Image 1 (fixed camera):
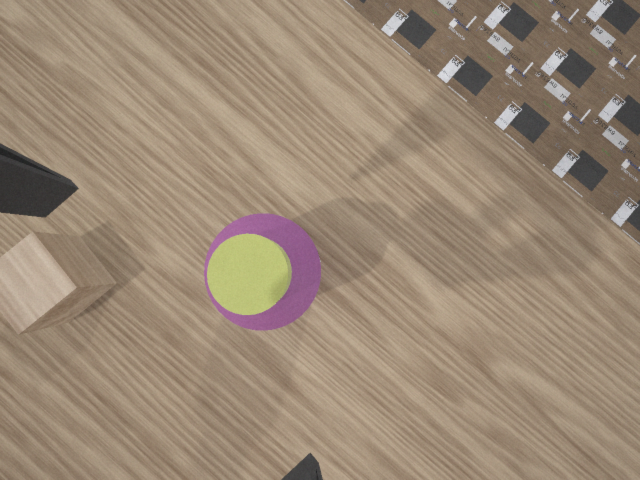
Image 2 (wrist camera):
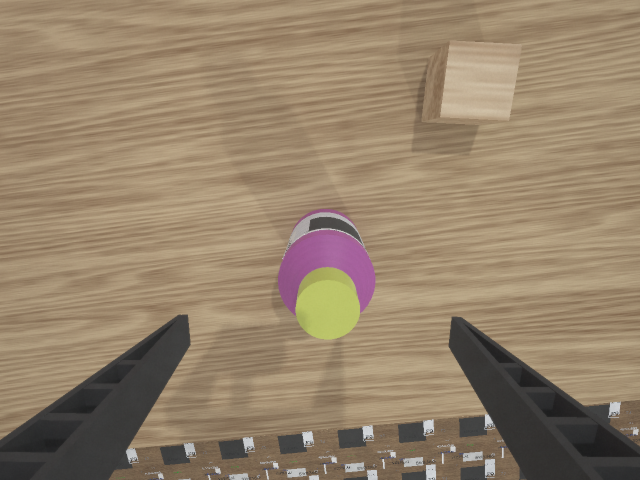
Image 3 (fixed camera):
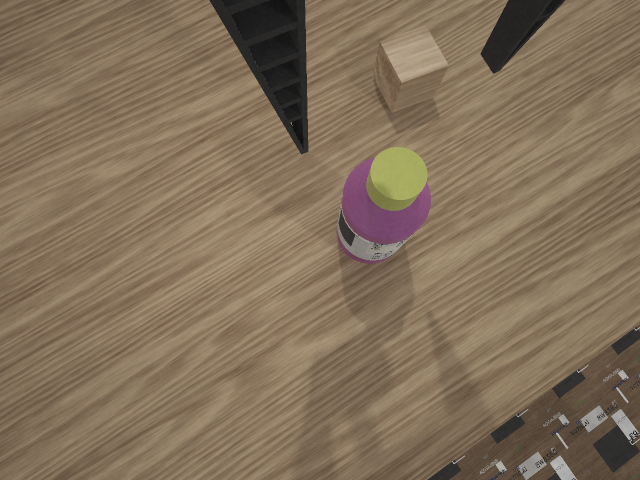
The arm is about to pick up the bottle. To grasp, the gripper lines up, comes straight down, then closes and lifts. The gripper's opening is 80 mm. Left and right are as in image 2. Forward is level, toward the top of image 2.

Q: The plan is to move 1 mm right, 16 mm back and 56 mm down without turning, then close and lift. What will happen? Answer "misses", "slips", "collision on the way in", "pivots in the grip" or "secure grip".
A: secure grip
